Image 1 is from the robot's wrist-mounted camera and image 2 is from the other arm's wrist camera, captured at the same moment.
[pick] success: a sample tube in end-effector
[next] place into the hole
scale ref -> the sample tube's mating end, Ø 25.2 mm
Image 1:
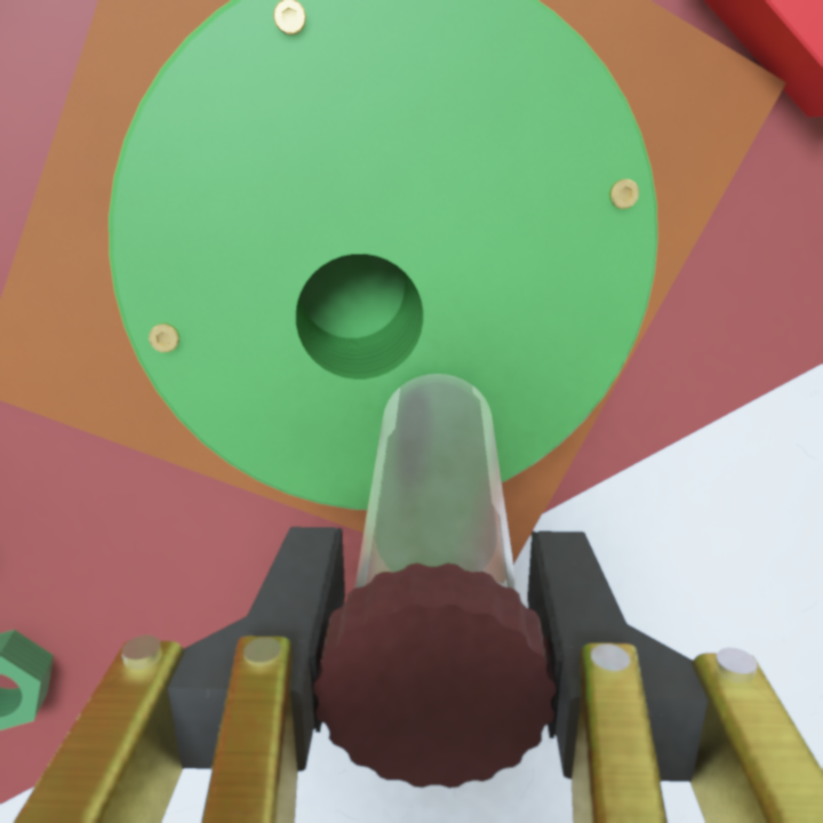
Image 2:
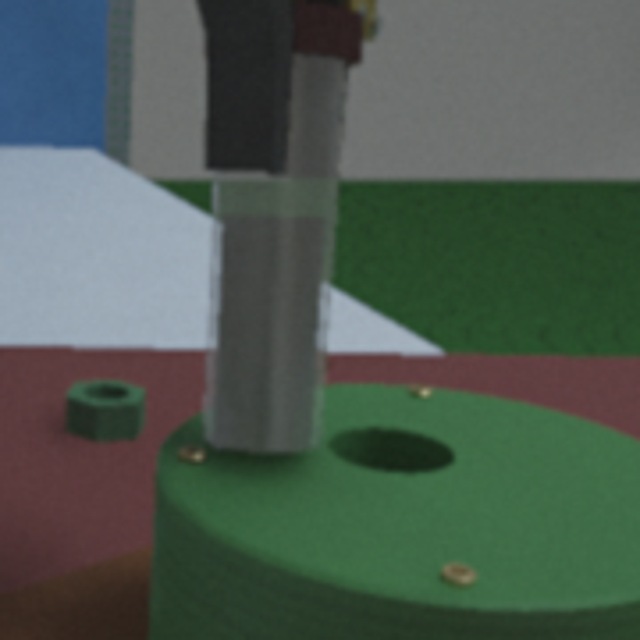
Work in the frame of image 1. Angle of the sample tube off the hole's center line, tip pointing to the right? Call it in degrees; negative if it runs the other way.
10
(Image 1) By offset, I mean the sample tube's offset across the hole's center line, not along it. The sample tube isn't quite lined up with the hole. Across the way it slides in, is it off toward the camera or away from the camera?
away
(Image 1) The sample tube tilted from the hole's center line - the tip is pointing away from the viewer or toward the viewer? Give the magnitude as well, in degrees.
Toward, 1°
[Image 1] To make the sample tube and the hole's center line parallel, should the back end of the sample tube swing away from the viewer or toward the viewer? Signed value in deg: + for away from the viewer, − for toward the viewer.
-1
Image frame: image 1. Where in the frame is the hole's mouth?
(360, 318)
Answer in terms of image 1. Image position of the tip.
(437, 423)
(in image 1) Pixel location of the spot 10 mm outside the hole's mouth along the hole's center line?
(362, 328)
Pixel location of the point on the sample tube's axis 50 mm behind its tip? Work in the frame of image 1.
(435, 544)
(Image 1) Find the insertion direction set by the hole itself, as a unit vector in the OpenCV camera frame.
[-0.12, -0.33, 0.94]
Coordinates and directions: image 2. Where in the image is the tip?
(261, 444)
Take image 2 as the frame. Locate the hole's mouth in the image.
(391, 449)
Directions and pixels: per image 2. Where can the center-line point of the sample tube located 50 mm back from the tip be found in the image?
(274, 205)
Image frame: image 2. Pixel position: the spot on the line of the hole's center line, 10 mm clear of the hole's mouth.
(396, 406)
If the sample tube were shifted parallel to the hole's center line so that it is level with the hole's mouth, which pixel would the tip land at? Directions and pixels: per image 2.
(260, 453)
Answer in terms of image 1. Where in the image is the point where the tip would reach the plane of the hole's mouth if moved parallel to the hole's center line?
(436, 420)
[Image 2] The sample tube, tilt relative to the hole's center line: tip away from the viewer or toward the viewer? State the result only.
Toward
